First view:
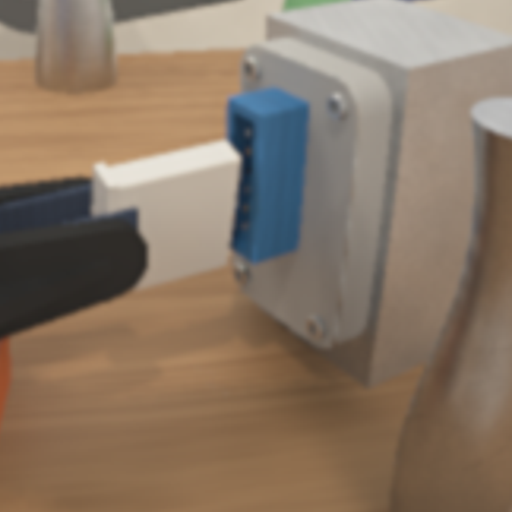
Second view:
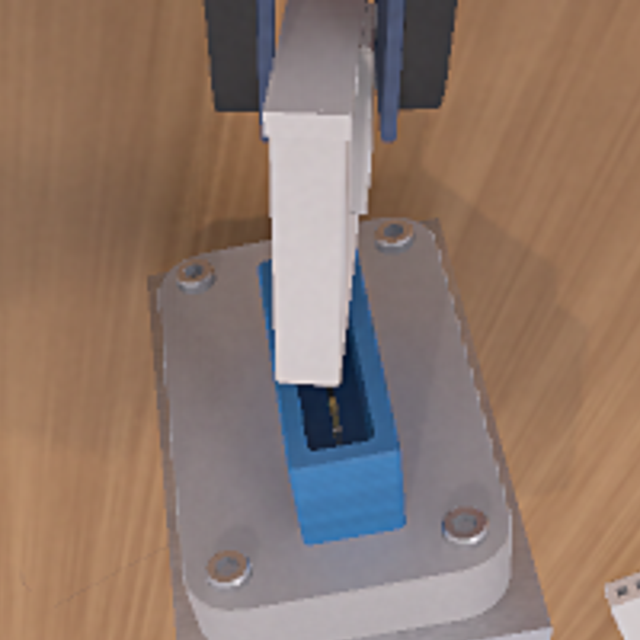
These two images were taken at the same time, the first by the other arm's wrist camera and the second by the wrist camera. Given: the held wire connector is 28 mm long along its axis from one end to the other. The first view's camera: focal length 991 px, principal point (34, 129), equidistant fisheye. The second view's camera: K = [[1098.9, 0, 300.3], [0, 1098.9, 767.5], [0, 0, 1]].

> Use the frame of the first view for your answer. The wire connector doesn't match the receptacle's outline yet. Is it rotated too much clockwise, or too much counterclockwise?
It's rotated too much clockwise.
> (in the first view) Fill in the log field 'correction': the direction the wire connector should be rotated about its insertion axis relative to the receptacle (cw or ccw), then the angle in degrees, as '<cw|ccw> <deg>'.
ccw 12
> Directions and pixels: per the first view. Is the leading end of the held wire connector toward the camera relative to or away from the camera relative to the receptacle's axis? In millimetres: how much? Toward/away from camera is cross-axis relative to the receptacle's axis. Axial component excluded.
away, 2.6 mm
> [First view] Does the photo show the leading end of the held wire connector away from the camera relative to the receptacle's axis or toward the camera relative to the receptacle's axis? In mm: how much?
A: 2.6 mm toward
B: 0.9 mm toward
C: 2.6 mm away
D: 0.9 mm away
C
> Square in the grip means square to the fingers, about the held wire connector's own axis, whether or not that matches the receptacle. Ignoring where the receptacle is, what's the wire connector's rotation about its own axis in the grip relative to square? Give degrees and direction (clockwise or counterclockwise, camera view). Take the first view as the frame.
6° clockwise
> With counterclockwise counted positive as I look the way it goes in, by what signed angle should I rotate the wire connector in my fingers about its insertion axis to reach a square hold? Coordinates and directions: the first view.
6°
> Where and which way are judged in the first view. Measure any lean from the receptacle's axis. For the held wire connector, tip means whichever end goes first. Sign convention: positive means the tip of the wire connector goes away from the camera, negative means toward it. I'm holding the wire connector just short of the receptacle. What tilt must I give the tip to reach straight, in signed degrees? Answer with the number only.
8
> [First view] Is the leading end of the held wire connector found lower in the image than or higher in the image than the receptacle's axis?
lower
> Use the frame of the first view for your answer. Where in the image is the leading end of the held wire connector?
(226, 204)
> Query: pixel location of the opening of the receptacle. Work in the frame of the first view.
(240, 182)
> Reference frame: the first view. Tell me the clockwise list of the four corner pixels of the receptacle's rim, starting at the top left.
(232, 110), (254, 121), (247, 252), (226, 238)
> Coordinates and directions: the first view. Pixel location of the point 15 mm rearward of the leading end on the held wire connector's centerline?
(159, 221)
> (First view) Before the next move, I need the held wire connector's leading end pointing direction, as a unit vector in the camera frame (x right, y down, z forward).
[0.95, -0.20, 0.25]
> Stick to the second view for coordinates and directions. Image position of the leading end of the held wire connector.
(319, 300)
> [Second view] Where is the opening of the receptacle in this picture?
(323, 349)
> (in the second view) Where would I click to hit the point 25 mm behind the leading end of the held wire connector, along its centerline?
(322, 57)
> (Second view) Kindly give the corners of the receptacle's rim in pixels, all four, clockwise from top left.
(277, 269), (338, 257), (376, 439), (307, 452)
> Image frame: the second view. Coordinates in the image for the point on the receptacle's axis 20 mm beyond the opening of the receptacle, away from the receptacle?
(299, 183)
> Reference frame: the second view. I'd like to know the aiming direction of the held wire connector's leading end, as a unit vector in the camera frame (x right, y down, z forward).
[0.00, 0.52, 0.85]
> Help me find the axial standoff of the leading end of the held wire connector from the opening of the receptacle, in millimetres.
2.9 mm
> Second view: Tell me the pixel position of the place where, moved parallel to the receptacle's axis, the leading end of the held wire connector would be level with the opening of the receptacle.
(322, 321)
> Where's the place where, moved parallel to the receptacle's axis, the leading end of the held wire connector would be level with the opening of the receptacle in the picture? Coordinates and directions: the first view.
(238, 201)
